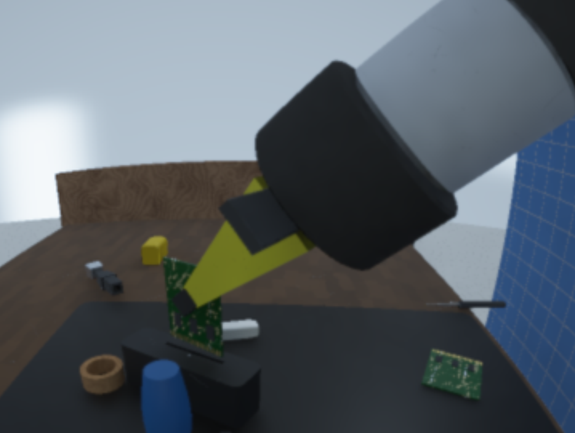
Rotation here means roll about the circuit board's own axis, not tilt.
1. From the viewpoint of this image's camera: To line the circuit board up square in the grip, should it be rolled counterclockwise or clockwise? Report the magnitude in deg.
6° counterclockwise
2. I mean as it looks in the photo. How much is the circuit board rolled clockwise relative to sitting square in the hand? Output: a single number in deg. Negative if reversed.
6
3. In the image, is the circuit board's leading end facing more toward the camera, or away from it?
away
